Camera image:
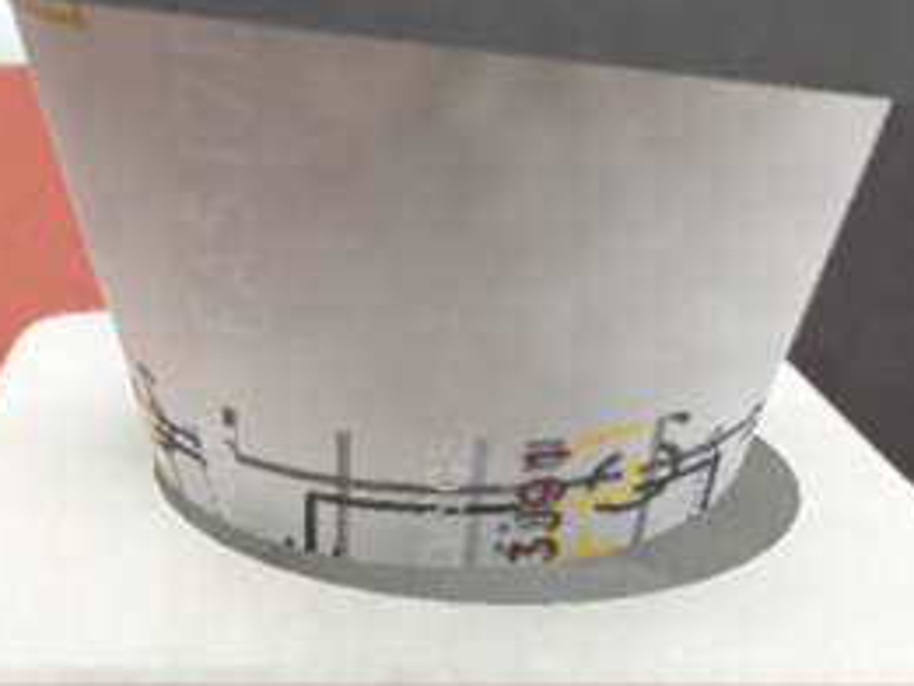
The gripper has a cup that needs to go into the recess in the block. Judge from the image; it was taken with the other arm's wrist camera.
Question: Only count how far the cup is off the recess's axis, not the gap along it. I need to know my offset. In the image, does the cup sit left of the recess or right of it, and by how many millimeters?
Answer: Left of it, 2 mm
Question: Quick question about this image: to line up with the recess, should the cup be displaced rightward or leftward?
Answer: It should be displaced rightward.
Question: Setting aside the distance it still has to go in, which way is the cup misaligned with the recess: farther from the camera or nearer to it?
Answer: Farther
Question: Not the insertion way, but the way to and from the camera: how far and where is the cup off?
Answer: 3 mm too far from the camera
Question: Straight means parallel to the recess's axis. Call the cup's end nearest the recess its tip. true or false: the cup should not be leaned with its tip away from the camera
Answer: true
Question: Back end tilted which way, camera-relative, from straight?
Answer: Toward the camera.
